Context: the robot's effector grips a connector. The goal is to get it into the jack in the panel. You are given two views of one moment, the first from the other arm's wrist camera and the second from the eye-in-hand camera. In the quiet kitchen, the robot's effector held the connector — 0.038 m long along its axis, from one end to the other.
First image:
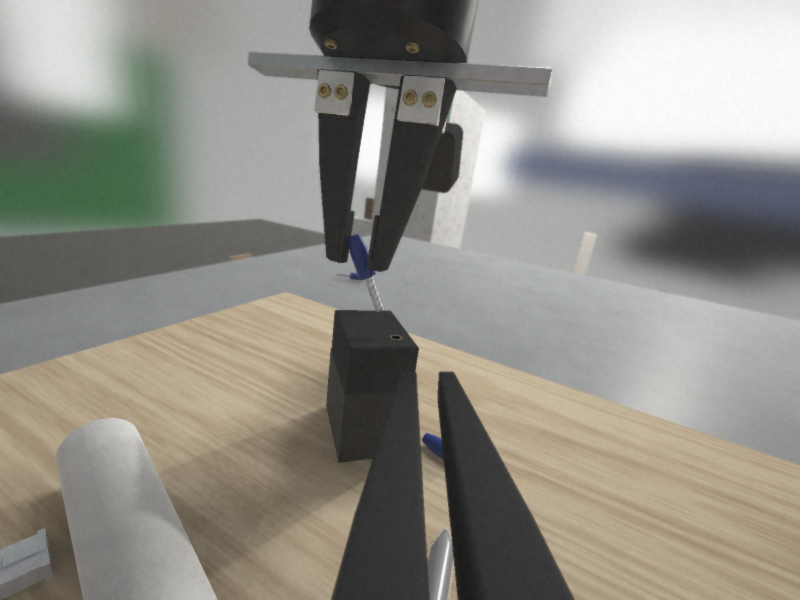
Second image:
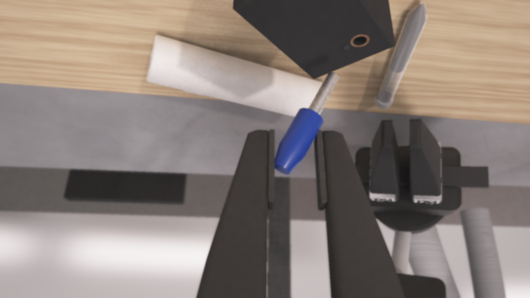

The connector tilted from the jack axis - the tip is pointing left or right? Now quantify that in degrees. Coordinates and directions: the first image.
right, 26°
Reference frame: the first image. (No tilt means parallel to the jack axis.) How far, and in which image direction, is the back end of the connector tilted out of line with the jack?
26° to the left
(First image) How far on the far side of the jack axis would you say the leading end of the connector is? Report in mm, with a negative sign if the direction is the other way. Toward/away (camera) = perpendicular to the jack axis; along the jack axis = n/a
0.6
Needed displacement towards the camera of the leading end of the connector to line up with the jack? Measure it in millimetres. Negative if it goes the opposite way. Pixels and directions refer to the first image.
0.6
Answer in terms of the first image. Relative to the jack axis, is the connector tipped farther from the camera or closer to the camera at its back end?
farther
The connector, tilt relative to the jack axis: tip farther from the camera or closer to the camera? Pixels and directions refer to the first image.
closer
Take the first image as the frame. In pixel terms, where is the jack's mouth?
(396, 337)
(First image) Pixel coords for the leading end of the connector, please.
(380, 311)
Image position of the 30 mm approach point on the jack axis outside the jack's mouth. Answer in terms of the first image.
(404, 279)
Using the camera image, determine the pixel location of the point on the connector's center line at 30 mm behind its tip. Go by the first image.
(359, 252)
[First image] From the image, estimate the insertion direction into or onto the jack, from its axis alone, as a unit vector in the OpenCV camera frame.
[-0.13, 0.94, 0.33]
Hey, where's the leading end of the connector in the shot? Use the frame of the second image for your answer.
(334, 74)
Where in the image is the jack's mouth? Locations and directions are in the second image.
(359, 40)
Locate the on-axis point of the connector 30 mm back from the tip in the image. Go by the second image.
(293, 146)
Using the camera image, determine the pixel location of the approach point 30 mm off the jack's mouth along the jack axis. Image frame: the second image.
(368, 118)
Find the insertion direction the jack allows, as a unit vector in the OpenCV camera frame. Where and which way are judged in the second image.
[0.01, -0.92, 0.38]
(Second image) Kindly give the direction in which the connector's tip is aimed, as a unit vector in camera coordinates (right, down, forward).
[0.48, -0.81, 0.33]
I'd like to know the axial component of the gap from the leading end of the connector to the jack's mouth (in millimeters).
12.2 mm
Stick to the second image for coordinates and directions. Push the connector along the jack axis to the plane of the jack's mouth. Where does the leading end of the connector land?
(332, 45)
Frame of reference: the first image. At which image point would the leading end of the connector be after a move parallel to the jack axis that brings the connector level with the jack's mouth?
(377, 334)
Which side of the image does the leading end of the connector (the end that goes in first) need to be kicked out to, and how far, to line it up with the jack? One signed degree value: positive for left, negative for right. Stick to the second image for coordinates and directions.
27°
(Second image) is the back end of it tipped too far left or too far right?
left
